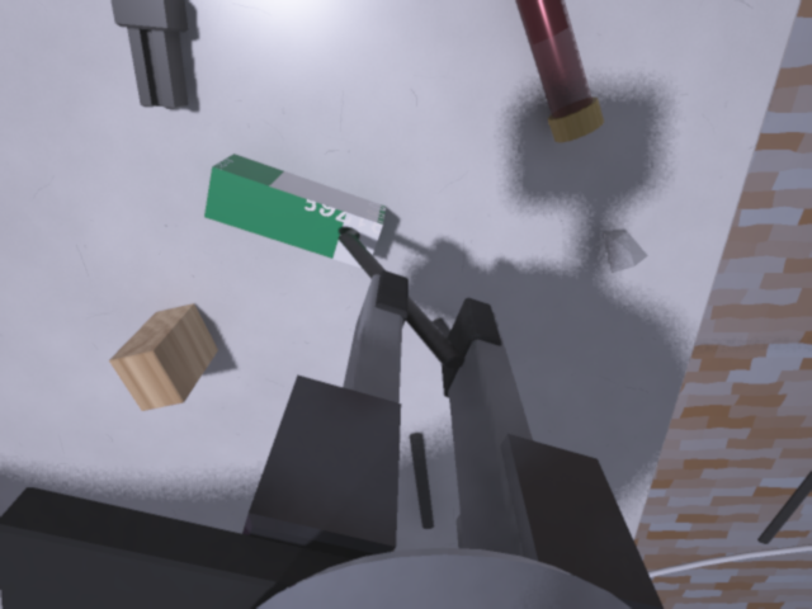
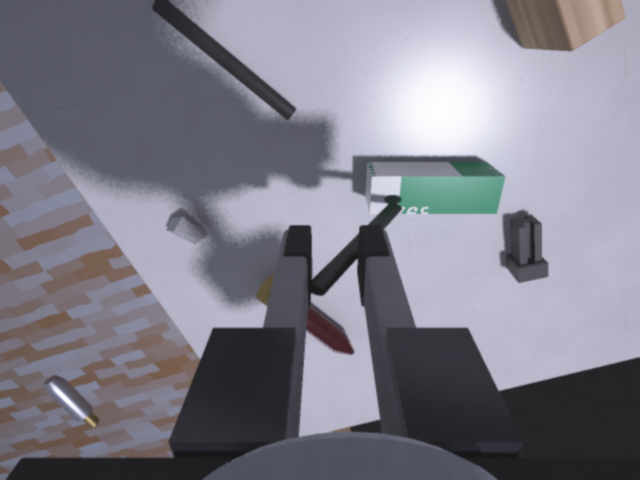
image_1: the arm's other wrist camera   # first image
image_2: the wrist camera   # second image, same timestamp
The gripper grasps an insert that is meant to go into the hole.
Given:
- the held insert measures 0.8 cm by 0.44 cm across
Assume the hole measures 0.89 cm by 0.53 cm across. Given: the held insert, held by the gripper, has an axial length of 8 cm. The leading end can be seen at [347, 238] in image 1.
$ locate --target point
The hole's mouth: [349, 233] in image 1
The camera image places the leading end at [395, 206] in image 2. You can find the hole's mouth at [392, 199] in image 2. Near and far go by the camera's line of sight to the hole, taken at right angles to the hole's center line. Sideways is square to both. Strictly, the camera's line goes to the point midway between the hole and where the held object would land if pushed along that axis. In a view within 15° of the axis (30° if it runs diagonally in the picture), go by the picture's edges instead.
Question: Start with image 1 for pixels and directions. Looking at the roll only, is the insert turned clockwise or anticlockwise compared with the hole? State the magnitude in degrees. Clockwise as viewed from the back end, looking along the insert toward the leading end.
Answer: 0°
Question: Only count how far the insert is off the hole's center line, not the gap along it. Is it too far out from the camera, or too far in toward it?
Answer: Too far in toward the camera, 0.8 mm.
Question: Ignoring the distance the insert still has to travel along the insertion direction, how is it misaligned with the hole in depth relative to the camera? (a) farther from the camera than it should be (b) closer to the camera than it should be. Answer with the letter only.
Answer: b
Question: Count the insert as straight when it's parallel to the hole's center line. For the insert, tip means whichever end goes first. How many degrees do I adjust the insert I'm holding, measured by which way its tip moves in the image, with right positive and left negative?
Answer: 29°
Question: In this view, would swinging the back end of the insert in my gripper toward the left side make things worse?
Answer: No
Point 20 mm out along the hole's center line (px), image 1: [342, 252]
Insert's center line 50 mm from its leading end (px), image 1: [406, 306]
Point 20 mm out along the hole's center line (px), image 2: [399, 215]
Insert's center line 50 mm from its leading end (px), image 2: [351, 252]
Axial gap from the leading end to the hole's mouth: 0.0074 m
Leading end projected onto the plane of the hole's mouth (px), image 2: [392, 201]
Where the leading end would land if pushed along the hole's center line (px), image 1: [349, 231]
